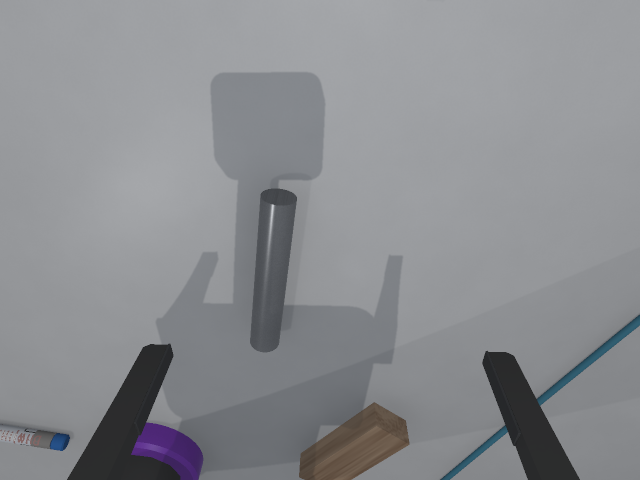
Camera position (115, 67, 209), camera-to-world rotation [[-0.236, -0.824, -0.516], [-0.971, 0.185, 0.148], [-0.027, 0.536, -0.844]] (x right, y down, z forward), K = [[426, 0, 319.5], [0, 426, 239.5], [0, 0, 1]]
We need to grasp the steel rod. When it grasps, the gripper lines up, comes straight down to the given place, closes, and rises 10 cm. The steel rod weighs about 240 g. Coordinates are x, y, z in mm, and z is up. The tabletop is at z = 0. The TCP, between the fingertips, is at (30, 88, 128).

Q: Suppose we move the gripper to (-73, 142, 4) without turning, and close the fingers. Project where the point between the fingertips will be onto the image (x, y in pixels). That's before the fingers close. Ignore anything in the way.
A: (284, 329)

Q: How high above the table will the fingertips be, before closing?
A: 4 mm

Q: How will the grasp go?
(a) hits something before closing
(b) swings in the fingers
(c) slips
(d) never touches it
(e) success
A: e
